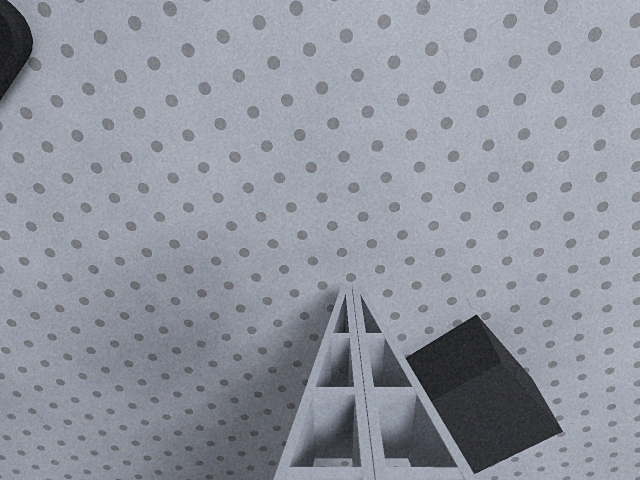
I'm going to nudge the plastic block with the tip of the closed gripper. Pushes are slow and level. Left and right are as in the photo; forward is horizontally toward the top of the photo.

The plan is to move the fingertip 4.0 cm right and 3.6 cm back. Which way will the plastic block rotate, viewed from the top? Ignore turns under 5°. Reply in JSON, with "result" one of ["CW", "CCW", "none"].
{"result": "none"}
